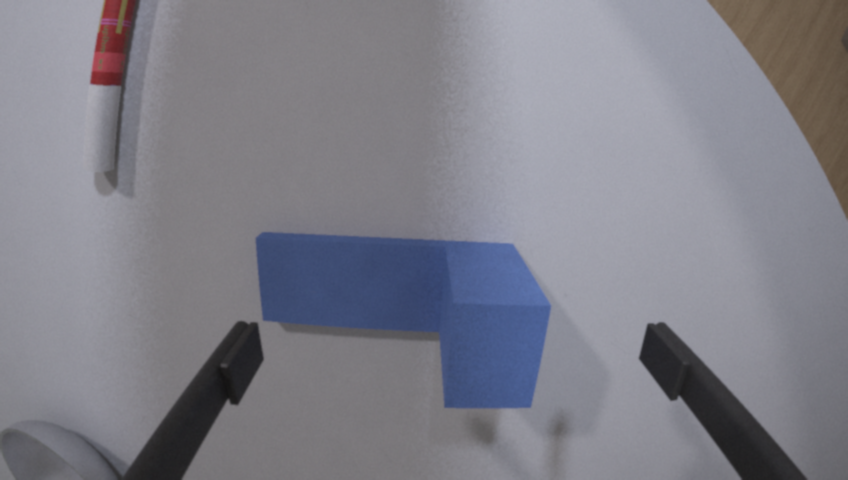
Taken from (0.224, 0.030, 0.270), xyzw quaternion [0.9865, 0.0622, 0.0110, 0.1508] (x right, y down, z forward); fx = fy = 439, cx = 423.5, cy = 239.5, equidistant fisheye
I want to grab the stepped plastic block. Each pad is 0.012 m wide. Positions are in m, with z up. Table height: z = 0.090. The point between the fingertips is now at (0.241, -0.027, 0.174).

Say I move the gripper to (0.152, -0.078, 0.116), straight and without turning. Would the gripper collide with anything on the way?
Yes.

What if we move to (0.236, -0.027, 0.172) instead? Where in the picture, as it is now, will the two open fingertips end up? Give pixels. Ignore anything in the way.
(247, 334) and (625, 337)

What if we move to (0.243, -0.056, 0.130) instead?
(307, 348) and (576, 349)
